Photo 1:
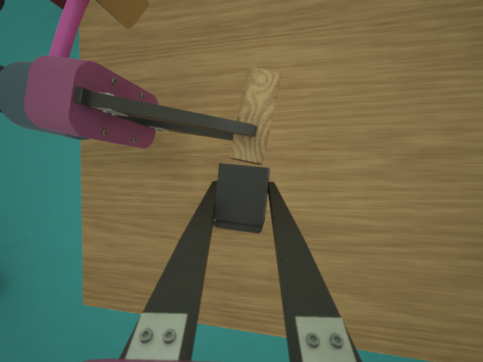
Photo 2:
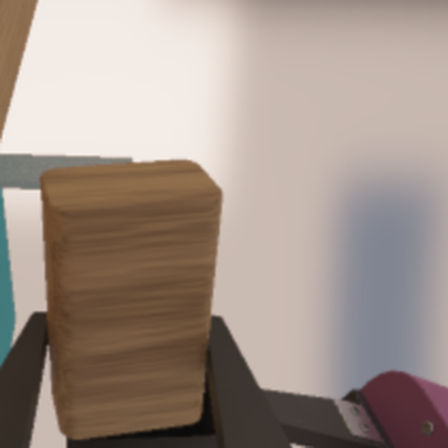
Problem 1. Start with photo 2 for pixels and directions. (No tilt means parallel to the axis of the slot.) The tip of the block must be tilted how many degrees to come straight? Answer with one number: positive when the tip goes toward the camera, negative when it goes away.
-6°
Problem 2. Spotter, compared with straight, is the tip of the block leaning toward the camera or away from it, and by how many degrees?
Toward the camera, 6°
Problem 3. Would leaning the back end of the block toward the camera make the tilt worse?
No
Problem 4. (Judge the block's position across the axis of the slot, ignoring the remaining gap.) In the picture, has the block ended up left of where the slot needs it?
Yes
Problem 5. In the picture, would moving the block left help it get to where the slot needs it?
No
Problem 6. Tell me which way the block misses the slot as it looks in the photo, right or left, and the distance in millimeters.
Left, 6 millimeters
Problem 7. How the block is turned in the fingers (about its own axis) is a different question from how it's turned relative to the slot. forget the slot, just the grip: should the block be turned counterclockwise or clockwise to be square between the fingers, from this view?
clockwise
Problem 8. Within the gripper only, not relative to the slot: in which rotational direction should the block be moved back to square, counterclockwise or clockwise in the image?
Clockwise
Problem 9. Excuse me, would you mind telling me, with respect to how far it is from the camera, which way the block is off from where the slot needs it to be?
Too near the camera
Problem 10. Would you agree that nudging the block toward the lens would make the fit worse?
Yes
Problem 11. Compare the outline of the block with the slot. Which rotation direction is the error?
Counterclockwise
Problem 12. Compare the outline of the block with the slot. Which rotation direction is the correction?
Clockwise
